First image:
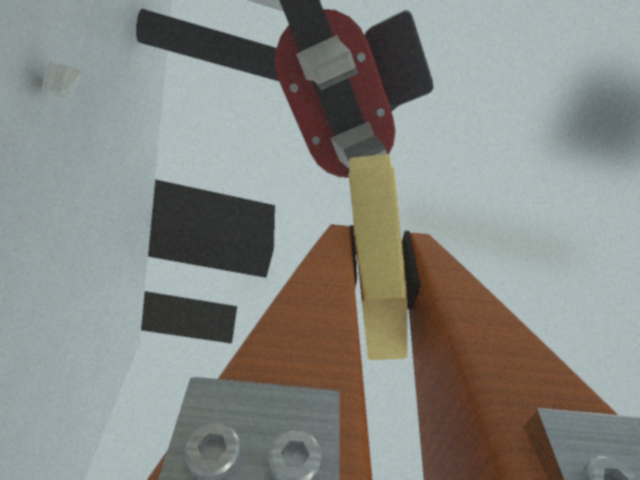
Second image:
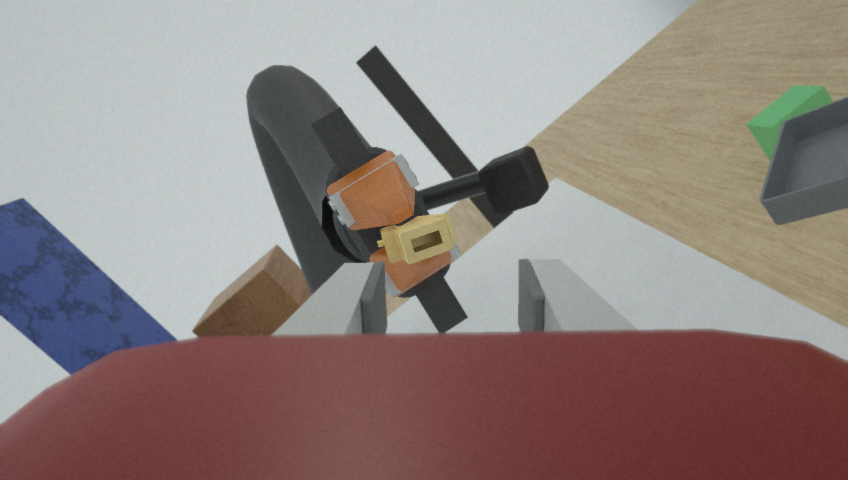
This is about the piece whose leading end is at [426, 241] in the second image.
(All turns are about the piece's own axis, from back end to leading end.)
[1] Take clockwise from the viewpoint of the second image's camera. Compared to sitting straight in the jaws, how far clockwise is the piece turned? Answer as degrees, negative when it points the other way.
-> 13.5

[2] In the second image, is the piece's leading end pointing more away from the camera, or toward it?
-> toward
